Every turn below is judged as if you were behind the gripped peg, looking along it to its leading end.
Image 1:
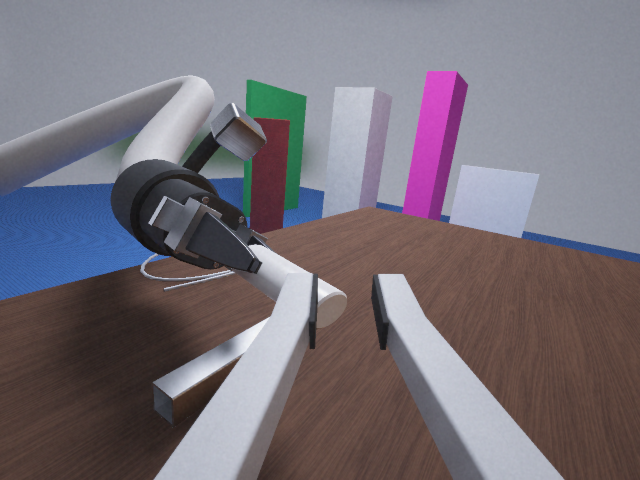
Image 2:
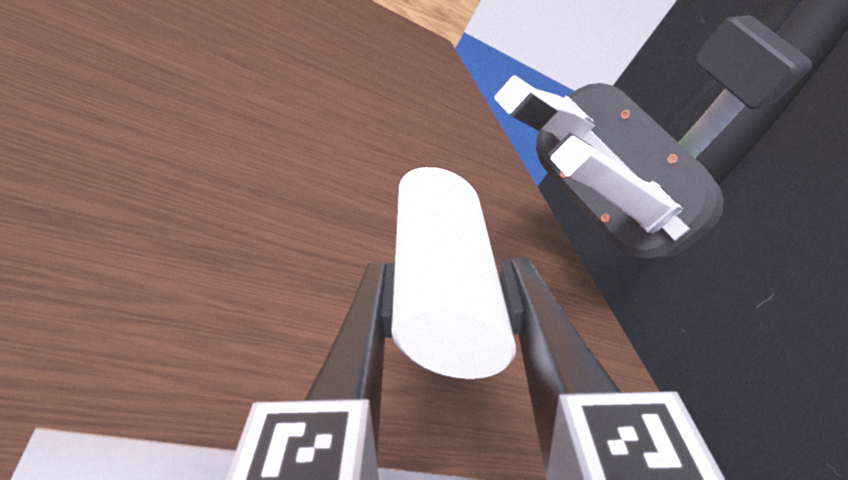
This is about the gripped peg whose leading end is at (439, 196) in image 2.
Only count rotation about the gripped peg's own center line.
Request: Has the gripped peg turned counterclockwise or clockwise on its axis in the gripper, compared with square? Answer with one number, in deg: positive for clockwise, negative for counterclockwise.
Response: 30

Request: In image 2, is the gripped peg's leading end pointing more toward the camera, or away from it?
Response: away
